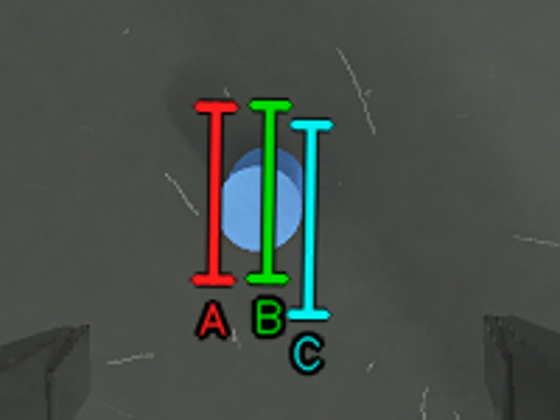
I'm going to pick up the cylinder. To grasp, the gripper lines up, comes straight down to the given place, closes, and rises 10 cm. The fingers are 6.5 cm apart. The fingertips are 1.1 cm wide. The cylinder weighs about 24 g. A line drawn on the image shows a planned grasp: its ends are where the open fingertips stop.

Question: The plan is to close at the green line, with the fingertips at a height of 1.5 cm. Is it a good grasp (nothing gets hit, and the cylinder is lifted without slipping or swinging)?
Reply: Yes.
